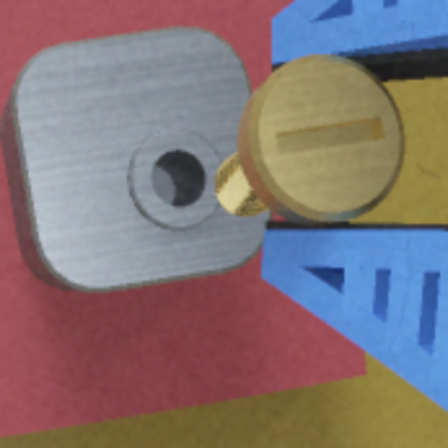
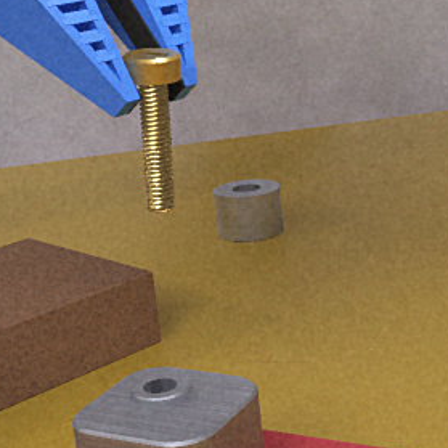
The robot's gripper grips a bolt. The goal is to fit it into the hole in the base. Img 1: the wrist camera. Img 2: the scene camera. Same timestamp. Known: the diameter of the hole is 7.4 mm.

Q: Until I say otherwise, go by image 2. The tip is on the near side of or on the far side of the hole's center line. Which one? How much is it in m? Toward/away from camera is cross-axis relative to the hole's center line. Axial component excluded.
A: 0.0014 m to the far side
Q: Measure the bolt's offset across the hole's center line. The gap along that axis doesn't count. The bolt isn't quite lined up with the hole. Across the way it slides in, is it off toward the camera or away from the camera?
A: away
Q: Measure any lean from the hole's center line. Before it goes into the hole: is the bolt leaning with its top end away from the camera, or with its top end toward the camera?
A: toward
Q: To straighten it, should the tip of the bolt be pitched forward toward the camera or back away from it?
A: The tip should be pitched forward toward the camera.
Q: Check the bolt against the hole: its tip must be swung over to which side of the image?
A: Right
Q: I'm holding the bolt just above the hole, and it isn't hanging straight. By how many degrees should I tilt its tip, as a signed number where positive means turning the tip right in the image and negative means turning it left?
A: 3°
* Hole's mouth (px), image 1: (178, 178)
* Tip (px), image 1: (243, 186)
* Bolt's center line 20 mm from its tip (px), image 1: (291, 158)
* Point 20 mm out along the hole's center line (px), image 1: (218, 161)
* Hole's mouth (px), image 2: (160, 385)
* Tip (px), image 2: (161, 208)
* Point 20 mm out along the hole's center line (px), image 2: (148, 297)
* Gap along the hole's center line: 0.0384 m
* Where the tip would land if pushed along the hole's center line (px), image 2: (182, 380)
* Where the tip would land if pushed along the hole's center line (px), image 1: (160, 212)
